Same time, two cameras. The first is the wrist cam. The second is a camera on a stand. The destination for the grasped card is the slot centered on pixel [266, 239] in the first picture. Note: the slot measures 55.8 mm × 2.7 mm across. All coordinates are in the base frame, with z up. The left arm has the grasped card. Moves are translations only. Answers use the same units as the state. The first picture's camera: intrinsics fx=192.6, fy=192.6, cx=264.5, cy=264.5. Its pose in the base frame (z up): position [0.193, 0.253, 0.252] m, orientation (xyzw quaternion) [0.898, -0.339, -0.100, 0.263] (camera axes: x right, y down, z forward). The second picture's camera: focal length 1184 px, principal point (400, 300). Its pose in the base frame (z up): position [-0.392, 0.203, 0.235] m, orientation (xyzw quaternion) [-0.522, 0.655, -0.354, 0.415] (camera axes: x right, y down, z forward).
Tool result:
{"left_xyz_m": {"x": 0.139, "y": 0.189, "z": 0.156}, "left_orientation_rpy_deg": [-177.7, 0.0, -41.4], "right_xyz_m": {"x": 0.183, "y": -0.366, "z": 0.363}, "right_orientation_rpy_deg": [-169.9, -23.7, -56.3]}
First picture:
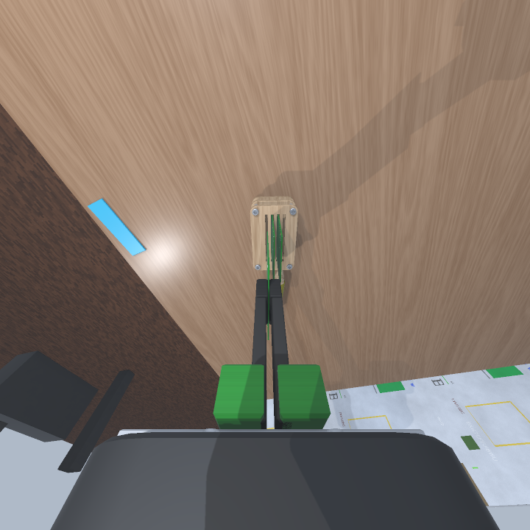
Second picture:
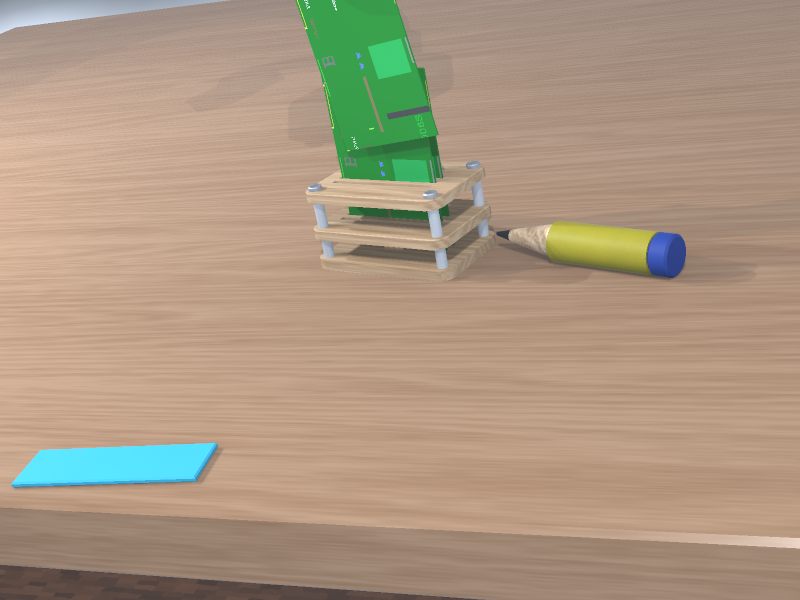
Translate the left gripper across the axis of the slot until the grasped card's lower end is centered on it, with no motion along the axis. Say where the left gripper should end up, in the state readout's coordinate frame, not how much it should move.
{"x": 0.146, "y": 0.197, "z": 0.156}

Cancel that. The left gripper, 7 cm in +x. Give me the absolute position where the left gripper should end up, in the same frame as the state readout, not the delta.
{"x": 0.209, "y": 0.189, "z": 0.156}
